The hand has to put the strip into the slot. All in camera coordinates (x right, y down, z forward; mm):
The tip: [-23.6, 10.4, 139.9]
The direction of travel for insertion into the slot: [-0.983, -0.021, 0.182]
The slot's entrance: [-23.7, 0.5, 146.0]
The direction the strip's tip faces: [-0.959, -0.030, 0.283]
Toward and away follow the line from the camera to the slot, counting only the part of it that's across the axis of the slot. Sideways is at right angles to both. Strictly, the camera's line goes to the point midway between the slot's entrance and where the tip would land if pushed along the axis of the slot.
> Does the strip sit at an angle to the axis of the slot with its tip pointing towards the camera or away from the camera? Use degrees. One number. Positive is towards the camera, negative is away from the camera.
-6.0

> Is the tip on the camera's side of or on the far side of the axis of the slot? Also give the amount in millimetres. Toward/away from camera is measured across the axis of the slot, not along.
camera's side, 5.5 mm

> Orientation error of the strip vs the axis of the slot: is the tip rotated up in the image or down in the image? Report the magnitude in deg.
up, 0.8°

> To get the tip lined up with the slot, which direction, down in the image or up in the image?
up
